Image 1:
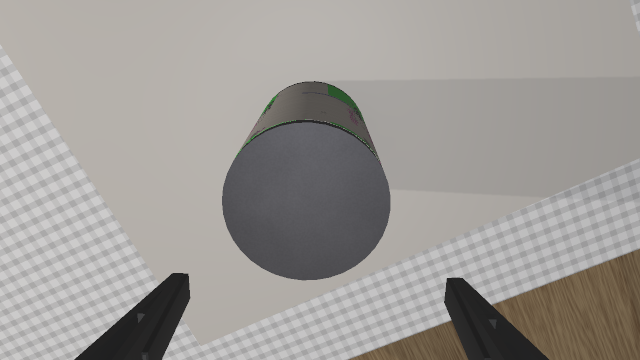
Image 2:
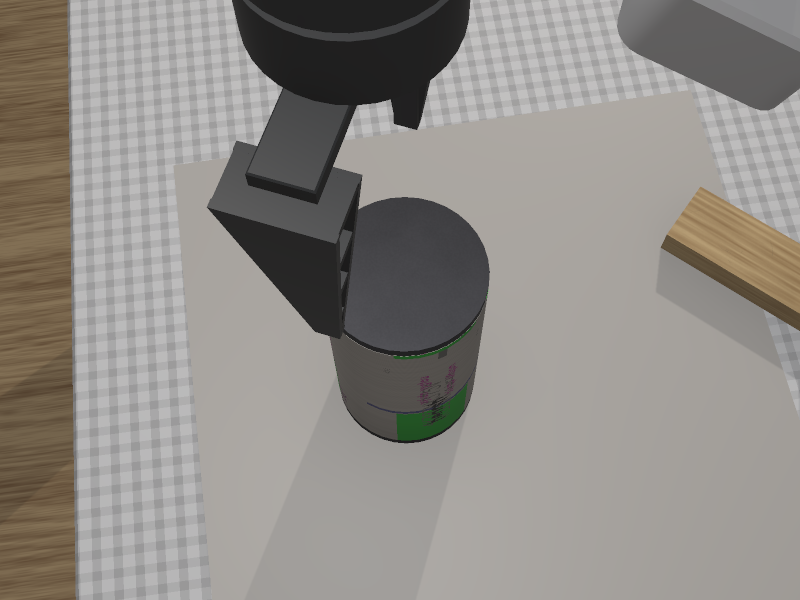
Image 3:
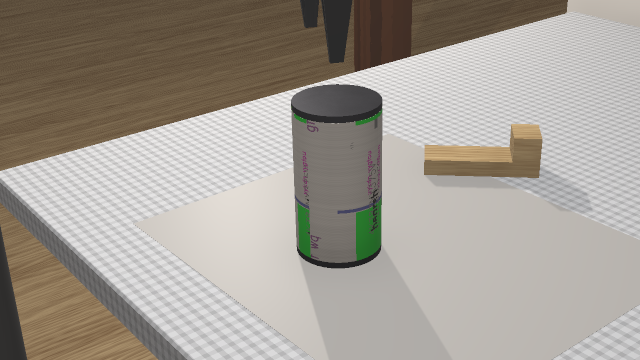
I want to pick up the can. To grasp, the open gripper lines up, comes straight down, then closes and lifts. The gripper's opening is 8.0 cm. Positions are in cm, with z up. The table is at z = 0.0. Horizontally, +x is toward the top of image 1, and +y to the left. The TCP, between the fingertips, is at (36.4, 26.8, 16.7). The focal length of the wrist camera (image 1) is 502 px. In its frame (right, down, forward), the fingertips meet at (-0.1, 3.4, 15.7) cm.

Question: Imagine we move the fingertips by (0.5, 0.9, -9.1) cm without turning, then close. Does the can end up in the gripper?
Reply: Yes

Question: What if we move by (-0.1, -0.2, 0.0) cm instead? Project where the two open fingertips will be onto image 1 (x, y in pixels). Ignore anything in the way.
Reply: (195, 289) and (449, 294)

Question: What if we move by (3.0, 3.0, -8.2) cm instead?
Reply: (163, 133) and (341, 136)

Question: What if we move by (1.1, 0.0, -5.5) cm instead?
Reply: (221, 193) and (415, 197)

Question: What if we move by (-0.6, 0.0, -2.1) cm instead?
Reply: (206, 270) and (429, 274)

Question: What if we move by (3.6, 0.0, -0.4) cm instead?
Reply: (183, 172) and (451, 177)

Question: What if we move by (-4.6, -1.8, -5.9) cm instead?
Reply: (271, 307) and (447, 310)

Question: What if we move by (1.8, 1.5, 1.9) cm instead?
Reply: (108, 262) and (409, 267)
